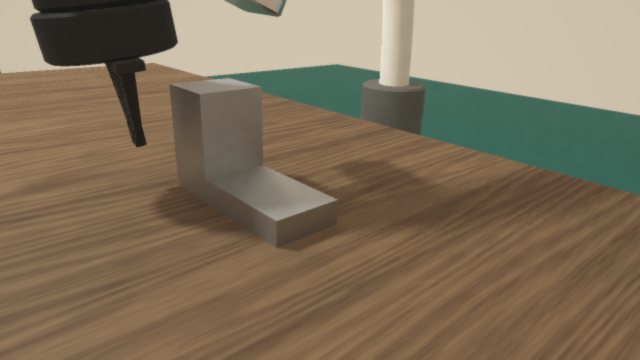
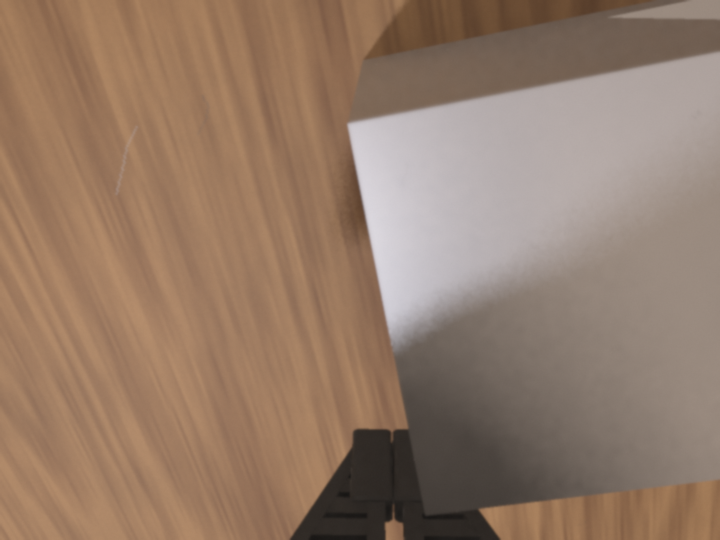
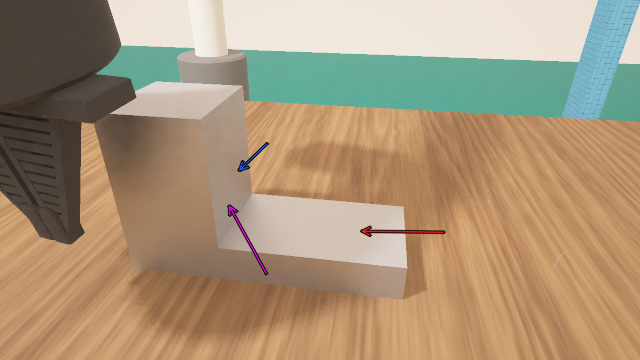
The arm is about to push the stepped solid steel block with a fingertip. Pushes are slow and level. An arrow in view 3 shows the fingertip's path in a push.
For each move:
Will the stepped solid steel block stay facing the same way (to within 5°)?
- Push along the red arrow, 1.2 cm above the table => Yes
